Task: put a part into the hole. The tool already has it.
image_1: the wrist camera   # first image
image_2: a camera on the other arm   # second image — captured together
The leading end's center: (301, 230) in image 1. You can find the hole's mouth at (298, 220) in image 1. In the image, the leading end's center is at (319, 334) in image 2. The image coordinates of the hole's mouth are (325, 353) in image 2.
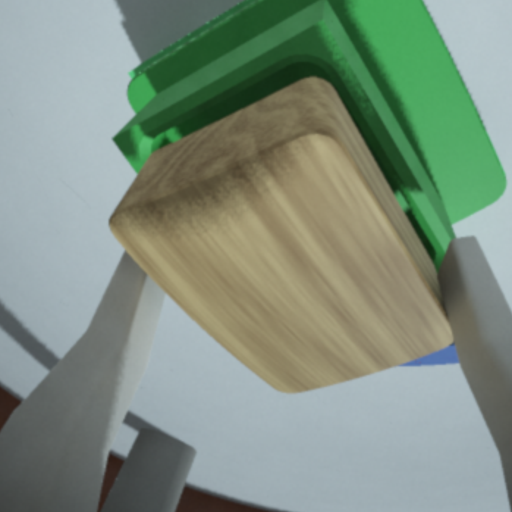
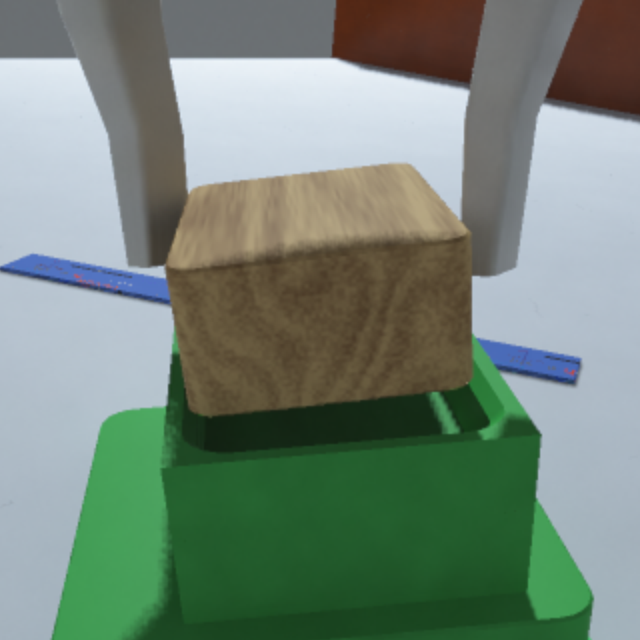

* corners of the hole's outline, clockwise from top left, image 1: (137, 148), (313, 53), (444, 267), (288, 324)
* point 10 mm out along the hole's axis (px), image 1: (295, 251)
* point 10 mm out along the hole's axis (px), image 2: (322, 297)
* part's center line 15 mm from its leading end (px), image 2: (311, 245)
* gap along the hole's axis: 3.4 mm
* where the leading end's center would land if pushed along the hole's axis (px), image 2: (320, 353)
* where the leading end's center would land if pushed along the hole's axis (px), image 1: (302, 220)
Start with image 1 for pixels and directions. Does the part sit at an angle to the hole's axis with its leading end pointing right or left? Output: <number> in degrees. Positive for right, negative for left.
-3
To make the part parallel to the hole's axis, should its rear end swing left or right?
left
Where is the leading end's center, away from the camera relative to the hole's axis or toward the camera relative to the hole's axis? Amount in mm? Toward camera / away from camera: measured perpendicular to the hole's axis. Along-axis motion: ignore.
0.3 mm toward
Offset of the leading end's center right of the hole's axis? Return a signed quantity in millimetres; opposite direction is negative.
0.7
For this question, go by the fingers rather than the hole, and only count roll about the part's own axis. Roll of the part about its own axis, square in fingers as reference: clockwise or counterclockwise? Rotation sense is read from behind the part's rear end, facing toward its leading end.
counterclockwise
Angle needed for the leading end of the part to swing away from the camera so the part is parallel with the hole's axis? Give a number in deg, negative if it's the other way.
0
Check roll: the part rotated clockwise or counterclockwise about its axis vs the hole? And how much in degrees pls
2° clockwise
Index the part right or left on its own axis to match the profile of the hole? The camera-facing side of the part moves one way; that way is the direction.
left
